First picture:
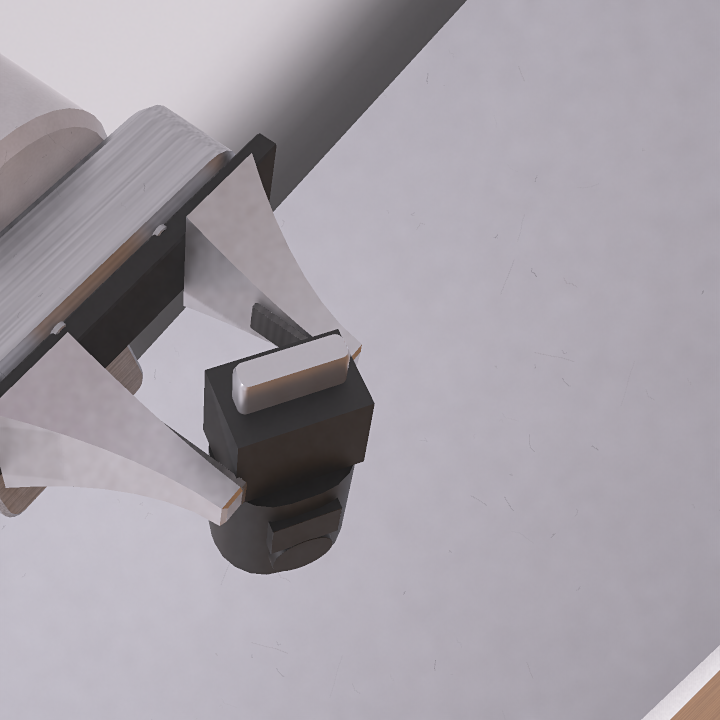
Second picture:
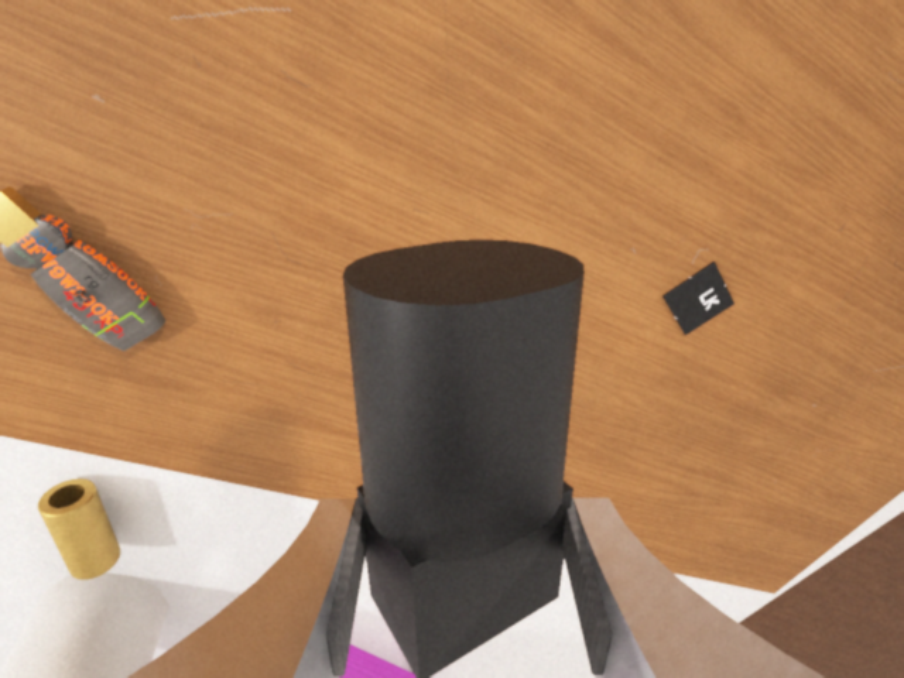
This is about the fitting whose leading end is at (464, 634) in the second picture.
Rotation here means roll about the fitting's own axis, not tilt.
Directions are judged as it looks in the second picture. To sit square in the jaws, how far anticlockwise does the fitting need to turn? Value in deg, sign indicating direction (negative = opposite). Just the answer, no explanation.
-32
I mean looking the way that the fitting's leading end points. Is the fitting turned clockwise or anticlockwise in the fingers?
Anticlockwise
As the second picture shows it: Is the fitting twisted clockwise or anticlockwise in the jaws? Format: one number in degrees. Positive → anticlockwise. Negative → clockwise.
32
